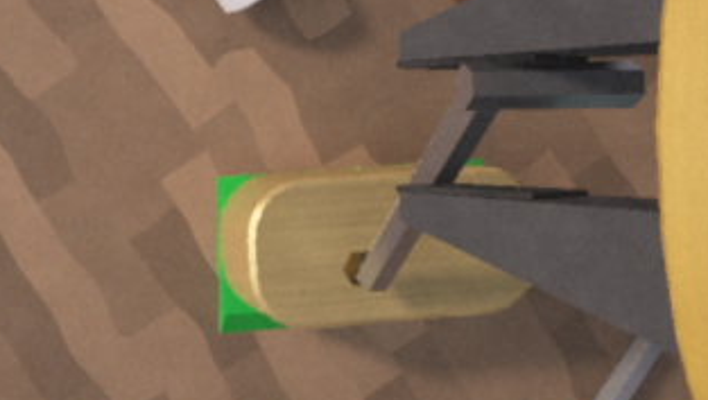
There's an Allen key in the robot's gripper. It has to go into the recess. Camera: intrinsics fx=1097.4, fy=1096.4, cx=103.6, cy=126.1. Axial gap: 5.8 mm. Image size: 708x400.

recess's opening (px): [361, 268]
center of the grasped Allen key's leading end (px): [373, 277]
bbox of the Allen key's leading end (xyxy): [356, 263, 390, 292]
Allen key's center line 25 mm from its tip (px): [422, 194]
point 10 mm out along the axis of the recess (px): [386, 277]
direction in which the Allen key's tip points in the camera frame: [-0.06, 0.56, 0.83]
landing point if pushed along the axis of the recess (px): [359, 272]
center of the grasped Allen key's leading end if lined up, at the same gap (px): [375, 273]

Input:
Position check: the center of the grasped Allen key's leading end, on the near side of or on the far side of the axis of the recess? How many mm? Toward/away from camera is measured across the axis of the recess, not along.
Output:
0 mm

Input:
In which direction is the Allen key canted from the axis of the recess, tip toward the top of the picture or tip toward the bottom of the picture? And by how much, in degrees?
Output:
30° down

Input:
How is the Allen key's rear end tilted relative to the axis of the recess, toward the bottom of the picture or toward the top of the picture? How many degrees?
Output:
30° up

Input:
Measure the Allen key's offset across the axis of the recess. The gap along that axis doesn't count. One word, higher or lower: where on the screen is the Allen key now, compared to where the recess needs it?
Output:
lower

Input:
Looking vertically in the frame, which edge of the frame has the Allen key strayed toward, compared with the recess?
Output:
The bottom edge

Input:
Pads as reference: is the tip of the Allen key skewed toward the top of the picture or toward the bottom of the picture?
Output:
down

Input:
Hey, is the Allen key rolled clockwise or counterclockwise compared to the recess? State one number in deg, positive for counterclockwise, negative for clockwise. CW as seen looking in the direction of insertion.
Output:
-3

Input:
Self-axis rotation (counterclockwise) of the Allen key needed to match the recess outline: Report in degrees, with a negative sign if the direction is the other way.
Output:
3

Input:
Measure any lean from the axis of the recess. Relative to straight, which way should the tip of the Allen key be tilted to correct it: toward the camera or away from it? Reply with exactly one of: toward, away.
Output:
toward

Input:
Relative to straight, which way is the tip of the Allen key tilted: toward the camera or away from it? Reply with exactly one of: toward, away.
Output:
away
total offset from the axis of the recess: 1 mm
